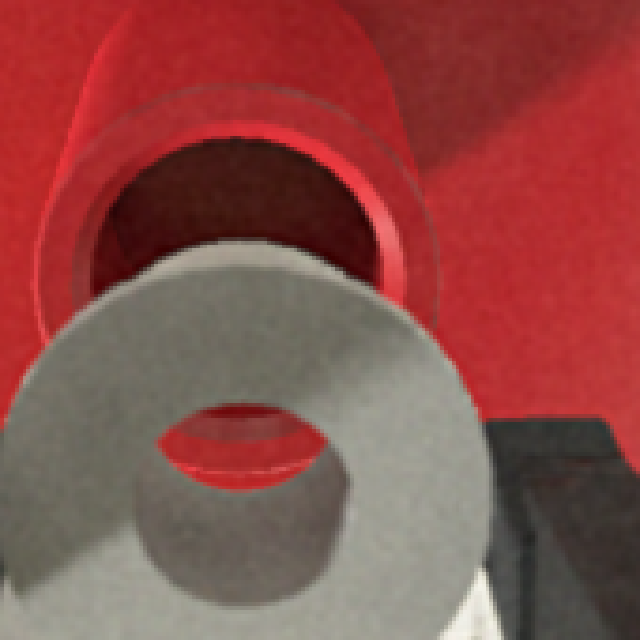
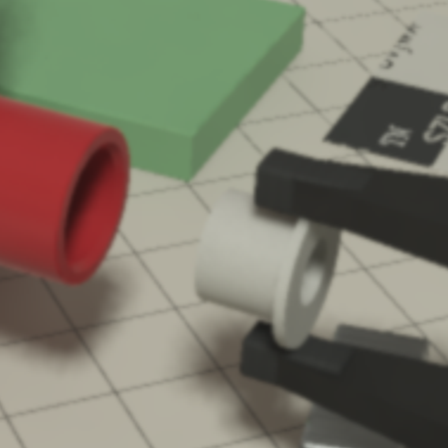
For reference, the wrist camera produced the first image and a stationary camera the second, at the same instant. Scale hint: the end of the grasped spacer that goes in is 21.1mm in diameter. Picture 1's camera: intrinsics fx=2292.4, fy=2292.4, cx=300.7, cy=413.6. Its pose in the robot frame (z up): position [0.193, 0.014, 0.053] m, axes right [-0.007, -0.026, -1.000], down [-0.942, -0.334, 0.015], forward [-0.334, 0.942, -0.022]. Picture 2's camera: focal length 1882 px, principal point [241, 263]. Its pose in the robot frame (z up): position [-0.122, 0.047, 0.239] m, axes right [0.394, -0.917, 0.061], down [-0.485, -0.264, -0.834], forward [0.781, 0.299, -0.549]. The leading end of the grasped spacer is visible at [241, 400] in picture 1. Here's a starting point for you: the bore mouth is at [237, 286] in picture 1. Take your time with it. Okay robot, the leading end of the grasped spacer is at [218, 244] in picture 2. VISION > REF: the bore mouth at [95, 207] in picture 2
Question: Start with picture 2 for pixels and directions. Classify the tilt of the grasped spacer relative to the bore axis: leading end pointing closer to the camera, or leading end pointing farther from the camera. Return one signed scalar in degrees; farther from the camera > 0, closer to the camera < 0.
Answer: 0
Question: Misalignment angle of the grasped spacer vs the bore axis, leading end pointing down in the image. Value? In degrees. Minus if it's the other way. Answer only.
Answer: 0
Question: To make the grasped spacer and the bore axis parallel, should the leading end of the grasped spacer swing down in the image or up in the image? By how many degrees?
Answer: 0 degrees
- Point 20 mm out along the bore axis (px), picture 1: [237, 370]
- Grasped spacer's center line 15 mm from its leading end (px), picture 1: [242, 483]
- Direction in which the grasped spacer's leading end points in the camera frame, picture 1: [-0.03, -0.33, 0.94]
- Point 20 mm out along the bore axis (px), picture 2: [193, 235]
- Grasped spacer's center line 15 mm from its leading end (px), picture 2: [294, 266]
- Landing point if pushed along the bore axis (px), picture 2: [94, 209]
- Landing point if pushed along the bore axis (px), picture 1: [241, 289]
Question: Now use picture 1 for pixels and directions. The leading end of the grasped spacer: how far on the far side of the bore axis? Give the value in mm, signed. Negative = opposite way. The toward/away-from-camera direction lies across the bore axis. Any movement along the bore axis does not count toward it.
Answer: 0.3
